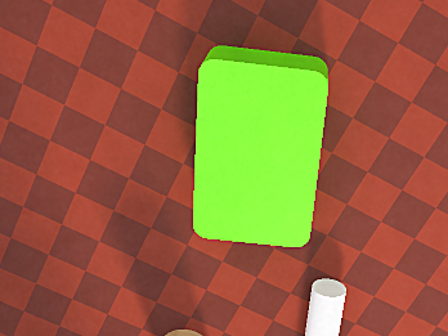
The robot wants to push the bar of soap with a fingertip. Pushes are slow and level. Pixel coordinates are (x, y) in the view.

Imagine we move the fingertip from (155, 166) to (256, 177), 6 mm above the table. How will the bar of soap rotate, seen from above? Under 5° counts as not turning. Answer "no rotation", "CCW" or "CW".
CCW
